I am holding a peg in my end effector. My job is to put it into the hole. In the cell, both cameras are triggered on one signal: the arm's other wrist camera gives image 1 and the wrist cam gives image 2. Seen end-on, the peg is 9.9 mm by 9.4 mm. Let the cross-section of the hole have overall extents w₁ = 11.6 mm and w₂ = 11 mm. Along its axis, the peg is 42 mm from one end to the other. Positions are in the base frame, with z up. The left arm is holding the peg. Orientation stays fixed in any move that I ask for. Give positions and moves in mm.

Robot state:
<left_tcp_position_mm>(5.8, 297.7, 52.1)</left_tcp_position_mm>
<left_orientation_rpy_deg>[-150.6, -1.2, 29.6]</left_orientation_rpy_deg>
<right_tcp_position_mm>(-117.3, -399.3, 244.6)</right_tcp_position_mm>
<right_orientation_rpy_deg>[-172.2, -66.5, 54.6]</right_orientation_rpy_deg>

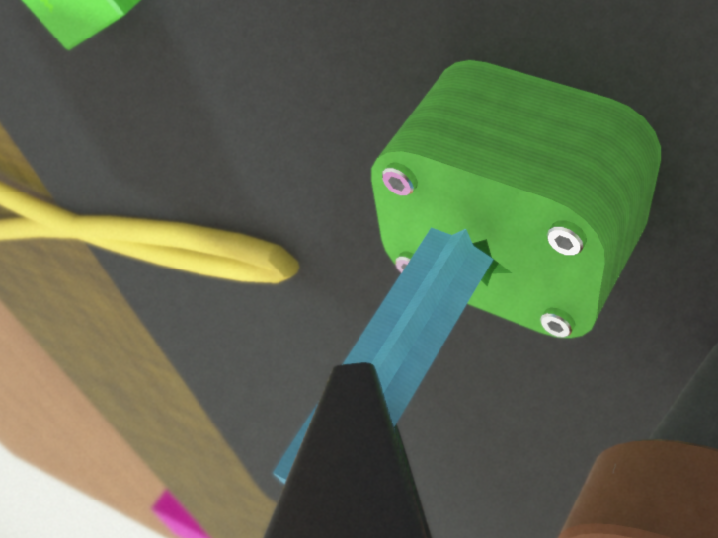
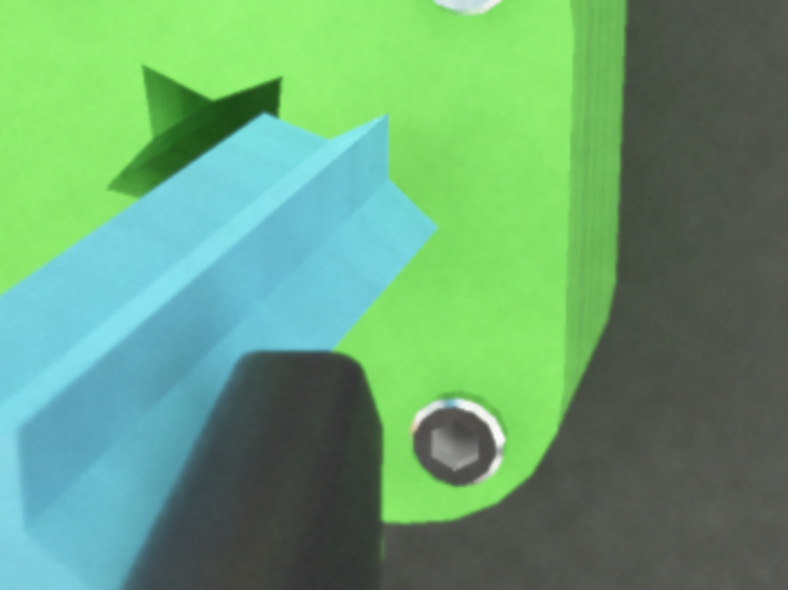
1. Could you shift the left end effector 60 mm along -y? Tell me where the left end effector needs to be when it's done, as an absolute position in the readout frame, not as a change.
(5.8, 237.7, 52.1)
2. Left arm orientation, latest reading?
[-150.6, -1.2, 29.6]
